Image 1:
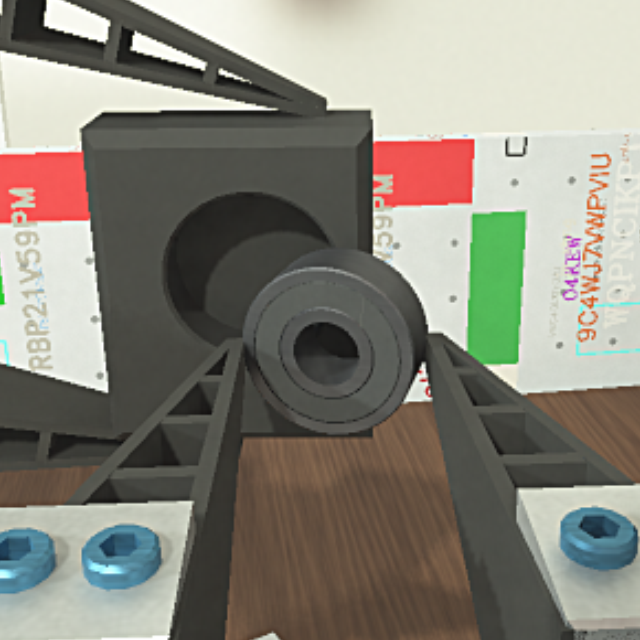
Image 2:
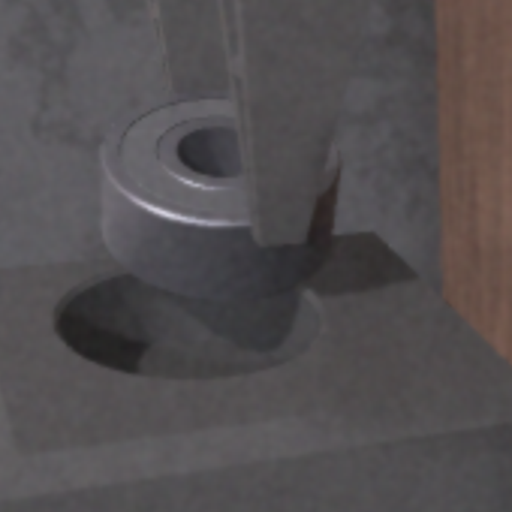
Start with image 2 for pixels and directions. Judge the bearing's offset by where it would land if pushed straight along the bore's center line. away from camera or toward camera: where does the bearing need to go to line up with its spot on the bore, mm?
toward camera, 15.4 mm
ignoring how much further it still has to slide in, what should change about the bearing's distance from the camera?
make it closer
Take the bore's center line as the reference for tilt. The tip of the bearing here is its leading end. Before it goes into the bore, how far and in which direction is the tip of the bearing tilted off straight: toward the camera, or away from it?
15° away from the camera
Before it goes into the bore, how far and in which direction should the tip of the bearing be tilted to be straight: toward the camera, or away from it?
15° toward the camera
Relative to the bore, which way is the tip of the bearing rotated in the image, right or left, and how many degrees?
Left, 2 degrees
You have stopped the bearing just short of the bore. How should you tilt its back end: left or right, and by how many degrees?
Left, 2°
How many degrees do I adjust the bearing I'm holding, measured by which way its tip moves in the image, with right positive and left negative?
2°
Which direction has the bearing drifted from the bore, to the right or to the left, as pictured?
It has drifted to the right.
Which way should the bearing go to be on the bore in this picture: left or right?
left
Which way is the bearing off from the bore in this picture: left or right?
right
